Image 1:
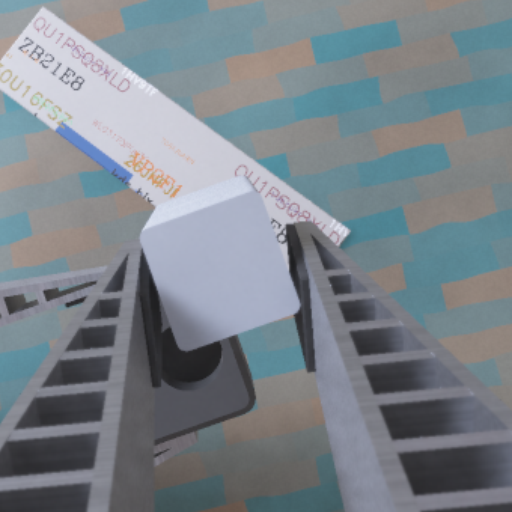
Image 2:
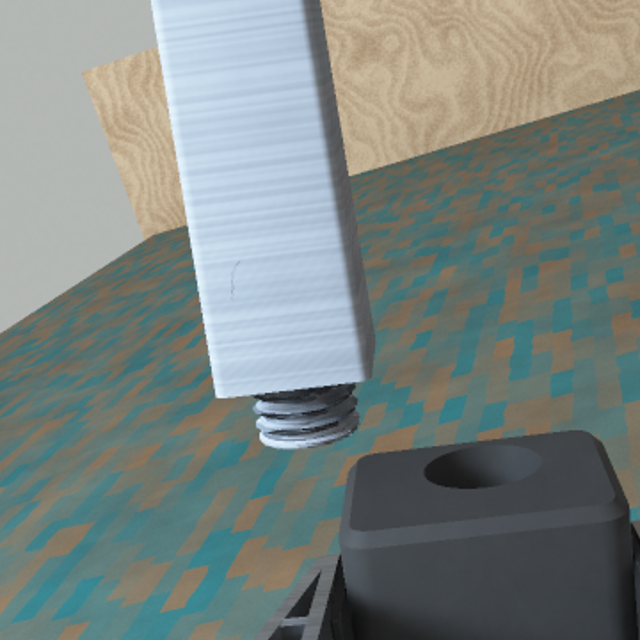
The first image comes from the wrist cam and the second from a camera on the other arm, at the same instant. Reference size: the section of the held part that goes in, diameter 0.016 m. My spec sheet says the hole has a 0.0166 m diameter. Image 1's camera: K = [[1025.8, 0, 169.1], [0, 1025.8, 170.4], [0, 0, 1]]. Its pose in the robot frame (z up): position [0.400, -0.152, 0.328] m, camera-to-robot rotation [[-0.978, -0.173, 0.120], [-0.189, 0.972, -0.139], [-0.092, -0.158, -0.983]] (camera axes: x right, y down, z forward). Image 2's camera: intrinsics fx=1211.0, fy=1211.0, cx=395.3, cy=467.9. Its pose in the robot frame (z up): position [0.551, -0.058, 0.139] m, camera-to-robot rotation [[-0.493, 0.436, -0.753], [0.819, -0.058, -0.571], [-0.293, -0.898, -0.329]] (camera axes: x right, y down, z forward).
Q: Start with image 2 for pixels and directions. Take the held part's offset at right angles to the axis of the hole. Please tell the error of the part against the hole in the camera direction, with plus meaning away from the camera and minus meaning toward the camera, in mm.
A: +18 mm
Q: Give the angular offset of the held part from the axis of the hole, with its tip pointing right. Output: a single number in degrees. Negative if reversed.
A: 0
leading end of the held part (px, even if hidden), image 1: (216, 233)
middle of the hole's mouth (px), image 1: (188, 356)
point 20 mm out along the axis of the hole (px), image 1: (185, 372)
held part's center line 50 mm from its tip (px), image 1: (217, 250)
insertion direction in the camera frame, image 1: [0.04, 0.00, 1.00]
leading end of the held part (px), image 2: (310, 432)
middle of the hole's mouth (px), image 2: (482, 465)
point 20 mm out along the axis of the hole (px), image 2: (466, 326)
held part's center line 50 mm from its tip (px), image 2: (254, 93)
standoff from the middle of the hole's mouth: 2 mm
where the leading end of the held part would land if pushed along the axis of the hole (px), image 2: (312, 447)
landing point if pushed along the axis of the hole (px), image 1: (216, 233)
